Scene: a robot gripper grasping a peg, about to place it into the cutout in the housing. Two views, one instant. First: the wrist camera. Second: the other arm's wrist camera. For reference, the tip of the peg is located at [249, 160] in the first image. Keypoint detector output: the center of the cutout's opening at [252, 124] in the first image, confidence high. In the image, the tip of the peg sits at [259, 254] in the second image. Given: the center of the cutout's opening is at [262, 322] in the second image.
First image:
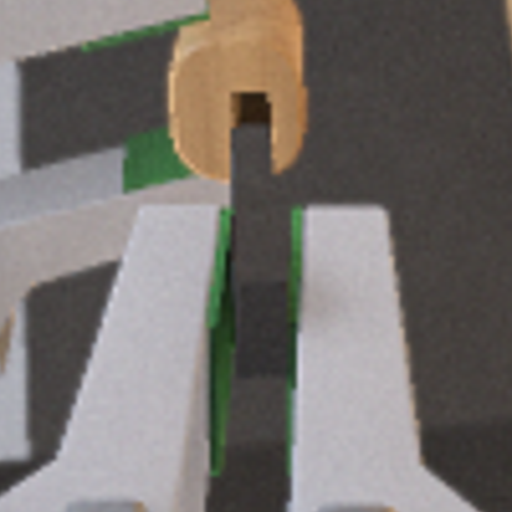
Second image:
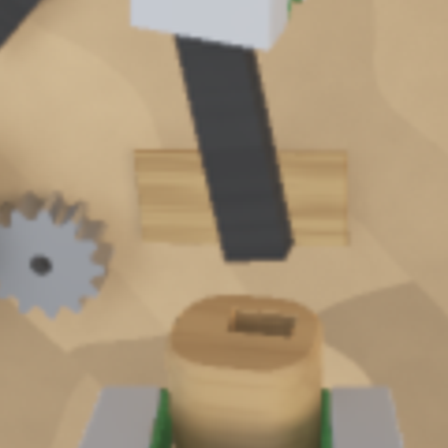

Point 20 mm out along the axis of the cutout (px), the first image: [247, 186]
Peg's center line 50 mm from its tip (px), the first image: [258, 287]
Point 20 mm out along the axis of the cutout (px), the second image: [258, 206]
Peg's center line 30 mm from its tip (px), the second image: [218, 61]
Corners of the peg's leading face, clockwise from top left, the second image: [234, 247], [295, 244], [286, 261], [224, 264]
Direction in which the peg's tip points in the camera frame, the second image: [0.18, 0.94, 0.28]
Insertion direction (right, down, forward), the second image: [0.01, 0.93, 0.37]
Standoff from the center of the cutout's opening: 12.0 mm
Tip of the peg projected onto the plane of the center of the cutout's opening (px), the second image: [262, 322]
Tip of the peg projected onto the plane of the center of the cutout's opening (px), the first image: [252, 124]
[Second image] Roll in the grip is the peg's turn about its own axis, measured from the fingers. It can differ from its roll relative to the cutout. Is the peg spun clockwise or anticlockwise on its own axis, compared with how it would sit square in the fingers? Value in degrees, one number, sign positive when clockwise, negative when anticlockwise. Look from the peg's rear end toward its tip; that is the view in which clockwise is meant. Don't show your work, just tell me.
-1
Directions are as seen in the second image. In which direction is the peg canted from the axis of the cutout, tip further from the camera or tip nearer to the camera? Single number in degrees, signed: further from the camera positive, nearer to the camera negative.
-6
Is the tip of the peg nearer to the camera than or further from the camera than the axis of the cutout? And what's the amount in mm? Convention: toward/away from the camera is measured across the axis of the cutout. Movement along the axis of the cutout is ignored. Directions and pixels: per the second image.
0.0 mm
